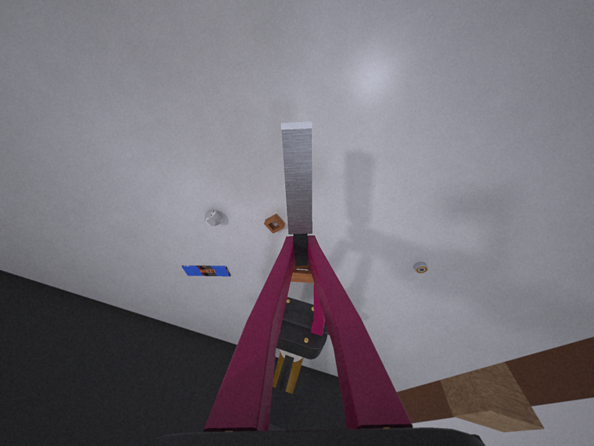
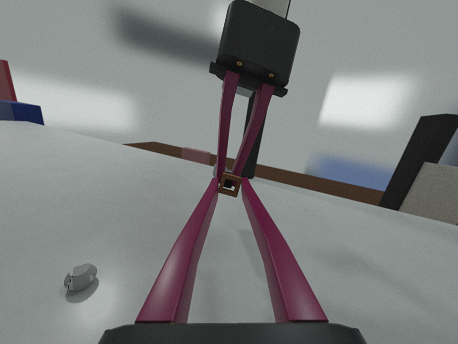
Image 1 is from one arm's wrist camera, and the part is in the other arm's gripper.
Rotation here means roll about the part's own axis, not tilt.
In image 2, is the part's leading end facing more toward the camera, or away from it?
Away
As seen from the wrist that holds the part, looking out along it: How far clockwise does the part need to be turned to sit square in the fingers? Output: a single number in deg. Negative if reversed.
-16
